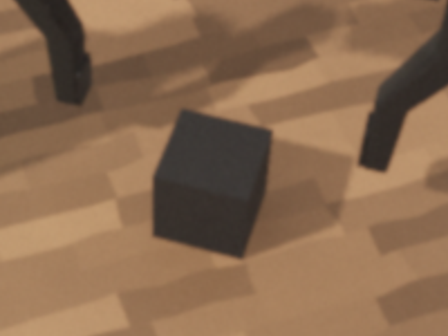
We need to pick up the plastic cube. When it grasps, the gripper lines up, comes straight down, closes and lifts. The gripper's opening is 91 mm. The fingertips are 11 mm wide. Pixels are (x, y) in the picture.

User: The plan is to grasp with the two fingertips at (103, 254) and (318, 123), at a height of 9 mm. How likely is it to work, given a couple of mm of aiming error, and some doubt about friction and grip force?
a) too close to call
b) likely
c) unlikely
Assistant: b
